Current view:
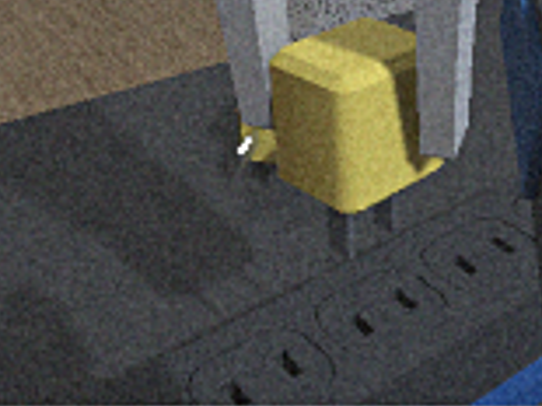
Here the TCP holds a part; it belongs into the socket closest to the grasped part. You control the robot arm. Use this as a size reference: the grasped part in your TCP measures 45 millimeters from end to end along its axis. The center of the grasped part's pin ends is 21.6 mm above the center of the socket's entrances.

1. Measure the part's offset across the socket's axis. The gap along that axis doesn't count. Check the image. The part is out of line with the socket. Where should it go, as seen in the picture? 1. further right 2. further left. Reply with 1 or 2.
1
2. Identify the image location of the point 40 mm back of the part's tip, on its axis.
(356, 67)
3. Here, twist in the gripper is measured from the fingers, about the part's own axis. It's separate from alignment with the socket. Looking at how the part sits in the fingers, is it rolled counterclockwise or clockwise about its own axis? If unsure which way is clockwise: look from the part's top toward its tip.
Clockwise
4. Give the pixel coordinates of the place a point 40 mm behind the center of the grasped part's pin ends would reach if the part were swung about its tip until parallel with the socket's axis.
(363, 72)
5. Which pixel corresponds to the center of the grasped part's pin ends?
(363, 240)
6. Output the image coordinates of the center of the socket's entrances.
(382, 310)
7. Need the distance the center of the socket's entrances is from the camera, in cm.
22.3 cm
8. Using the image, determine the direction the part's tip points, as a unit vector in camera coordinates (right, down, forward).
[0.03, 0.92, 0.38]
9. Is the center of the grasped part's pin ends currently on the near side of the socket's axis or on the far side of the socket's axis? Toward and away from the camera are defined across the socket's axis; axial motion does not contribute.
Near side
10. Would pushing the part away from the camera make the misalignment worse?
No
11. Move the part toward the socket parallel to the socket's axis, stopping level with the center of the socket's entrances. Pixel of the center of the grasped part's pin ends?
(363, 320)
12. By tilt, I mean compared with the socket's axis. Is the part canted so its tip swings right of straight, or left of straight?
Right
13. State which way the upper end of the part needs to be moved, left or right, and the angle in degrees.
Right, 2 degrees
